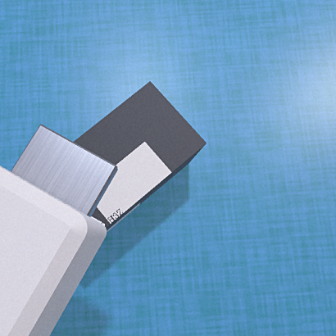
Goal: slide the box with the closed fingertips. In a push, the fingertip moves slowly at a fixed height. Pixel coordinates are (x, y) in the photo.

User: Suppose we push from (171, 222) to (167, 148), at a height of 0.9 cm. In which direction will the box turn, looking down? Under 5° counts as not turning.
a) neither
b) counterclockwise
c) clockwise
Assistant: b
